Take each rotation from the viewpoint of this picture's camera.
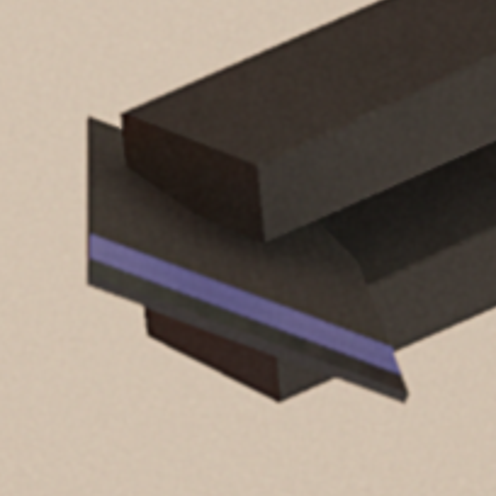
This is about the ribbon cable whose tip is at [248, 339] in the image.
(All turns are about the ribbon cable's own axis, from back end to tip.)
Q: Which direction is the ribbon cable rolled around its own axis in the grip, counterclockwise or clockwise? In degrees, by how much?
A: 28° clockwise
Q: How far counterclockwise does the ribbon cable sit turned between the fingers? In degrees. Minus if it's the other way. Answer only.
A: -28
